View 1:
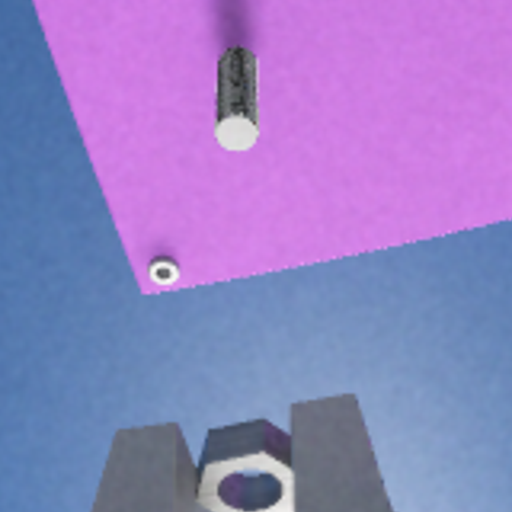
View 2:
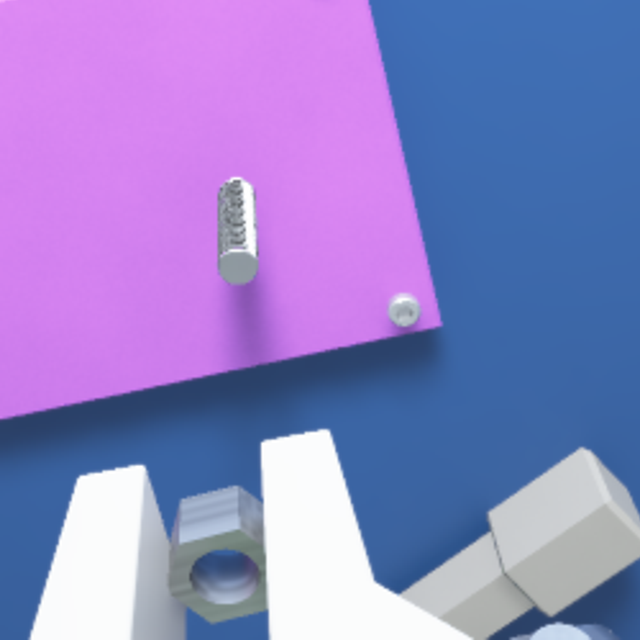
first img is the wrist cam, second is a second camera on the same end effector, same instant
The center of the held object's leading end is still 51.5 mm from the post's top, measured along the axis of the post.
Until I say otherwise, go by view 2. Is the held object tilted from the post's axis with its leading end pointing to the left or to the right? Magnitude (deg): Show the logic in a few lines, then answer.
Leading end at (224, 529)
10 mm back along its center line: (225, 628)
If it were straight, that would be at (224, 624)
The difference has a component of 0.5 px to the right
At about 11.77 px/mm, that's 0.5 / 11.77 = 0.0 mm
Its rear end leans asin(0.0 / 10) = 0° that way
=> 0°
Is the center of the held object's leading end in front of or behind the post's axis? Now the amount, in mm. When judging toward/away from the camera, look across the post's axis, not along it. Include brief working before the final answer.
View 2: leading end at (224, 529), post at (237, 267)
View 1: leading end at (250, 454), post at (236, 133)
Let g be the gap along the axis, d the offset away from view 2's camera, and s the offset to the right in view 2
s ≈ -1.6 mm
In view 2 it looks 23.1 mm out along the axis: 0.55 g + 0.84 d + 0.01 s = 23.1
In view 1 it looks 32.3 mm out along the axis: 0.53 g - 0.85 d + 0.02 s = 32.3
Solving: g = 51.3 mm, d = -6.1 mm
=> in front, 6.1 mm
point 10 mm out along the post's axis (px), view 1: (236, 175)
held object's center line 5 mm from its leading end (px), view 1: (250, 490)
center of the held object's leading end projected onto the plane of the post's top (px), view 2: (225, 229)
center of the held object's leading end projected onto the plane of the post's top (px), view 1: (249, 171)
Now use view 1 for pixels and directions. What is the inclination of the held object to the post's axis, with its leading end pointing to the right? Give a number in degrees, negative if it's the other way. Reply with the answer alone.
0
